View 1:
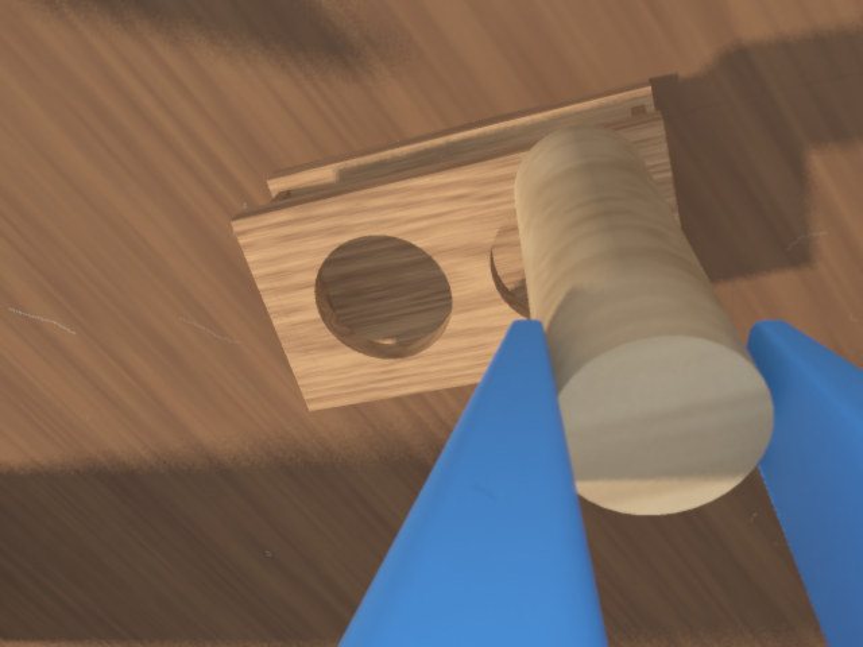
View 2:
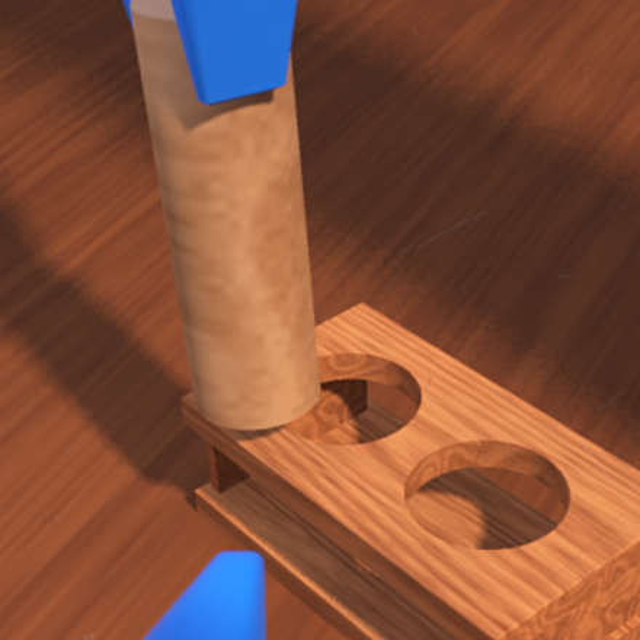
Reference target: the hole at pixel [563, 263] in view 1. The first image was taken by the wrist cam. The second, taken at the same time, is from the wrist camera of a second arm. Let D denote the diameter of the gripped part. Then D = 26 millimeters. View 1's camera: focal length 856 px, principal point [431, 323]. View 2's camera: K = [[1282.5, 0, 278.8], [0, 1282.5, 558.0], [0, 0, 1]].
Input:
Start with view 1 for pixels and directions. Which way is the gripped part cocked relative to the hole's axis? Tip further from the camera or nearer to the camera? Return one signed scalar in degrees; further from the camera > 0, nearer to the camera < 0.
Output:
-1
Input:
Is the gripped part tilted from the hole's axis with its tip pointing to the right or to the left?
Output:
Left
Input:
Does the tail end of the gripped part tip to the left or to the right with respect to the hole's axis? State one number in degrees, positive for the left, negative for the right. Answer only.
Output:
-6
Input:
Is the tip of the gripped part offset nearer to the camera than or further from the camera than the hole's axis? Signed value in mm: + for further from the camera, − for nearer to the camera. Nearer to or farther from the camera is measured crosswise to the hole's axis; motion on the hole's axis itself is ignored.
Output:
-18.7
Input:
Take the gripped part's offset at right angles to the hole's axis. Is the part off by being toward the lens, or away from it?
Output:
Toward the lens, 18.7 mm.
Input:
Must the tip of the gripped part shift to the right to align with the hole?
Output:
No
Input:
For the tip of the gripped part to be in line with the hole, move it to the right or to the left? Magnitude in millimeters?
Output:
3.8 mm left
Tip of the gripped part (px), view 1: [580, 189]
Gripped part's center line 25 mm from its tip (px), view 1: [597, 242]
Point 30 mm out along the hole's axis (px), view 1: [564, 332]
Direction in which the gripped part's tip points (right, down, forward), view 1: [0.03, -0.50, 0.87]
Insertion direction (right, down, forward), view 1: [0.13, -0.48, 0.86]
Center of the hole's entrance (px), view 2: [346, 397]
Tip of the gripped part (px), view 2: [257, 394]
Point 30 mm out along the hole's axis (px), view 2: [341, 274]
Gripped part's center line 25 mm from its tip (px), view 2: [243, 283]
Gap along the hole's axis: 6.3 mm
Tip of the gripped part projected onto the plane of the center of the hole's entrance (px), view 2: [259, 418]
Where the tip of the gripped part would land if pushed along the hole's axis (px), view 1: [580, 178]
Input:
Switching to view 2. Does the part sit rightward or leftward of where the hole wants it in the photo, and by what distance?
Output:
Leftward, 18.4 mm
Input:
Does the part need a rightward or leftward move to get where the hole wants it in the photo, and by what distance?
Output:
Rightward, 18.4 mm
